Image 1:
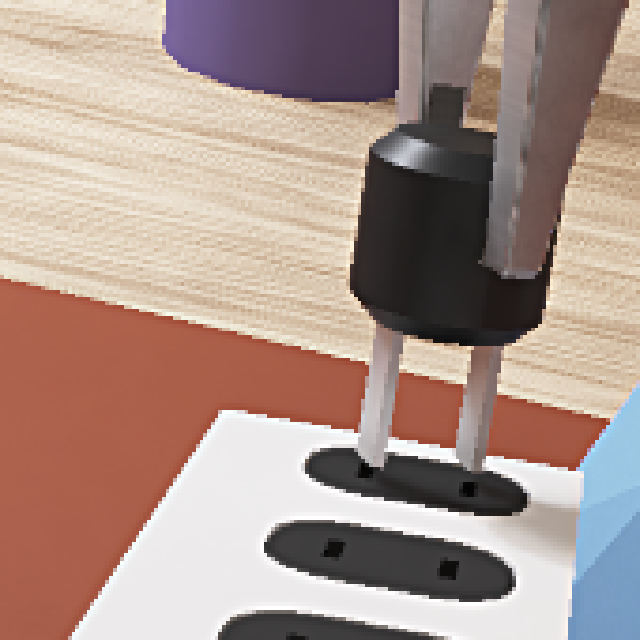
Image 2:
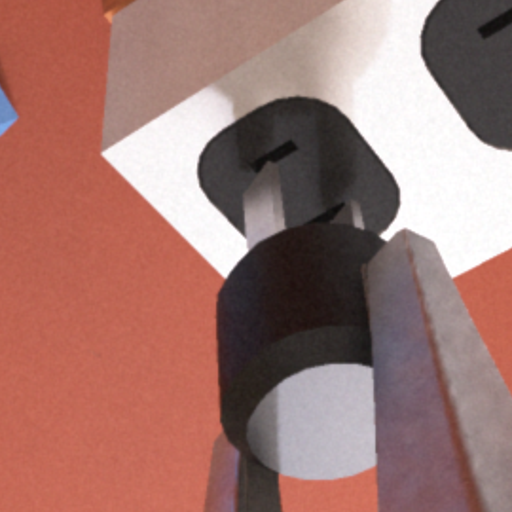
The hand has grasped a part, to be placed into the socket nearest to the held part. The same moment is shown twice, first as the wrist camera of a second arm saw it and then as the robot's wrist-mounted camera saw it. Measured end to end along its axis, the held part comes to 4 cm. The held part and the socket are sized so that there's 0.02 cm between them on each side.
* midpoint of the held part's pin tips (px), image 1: (418, 465)
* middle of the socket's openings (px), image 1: (417, 480)
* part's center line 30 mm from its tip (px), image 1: (458, 223)
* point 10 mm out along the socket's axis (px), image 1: (430, 400)
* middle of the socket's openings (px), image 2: (300, 187)
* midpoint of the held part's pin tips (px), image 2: (301, 197)
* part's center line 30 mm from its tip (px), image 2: (322, 359)
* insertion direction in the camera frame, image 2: [-0.06, -0.70, 0.72]
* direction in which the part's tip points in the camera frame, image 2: [-0.07, -0.69, 0.72]
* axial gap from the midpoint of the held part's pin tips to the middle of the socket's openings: 1.9 mm
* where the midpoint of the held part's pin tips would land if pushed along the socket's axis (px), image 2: (300, 188)
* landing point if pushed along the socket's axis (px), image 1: (416, 479)
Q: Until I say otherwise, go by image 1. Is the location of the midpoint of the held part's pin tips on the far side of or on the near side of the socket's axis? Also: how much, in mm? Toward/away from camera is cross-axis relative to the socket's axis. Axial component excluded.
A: far side, 0.1 mm
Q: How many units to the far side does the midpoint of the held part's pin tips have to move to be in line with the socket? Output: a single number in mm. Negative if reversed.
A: -0.1
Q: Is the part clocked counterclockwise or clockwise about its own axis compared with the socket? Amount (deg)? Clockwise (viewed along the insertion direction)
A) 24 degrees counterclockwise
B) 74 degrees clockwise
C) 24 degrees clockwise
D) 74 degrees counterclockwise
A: A
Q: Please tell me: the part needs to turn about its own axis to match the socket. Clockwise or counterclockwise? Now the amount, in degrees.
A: clockwise, 24 degrees
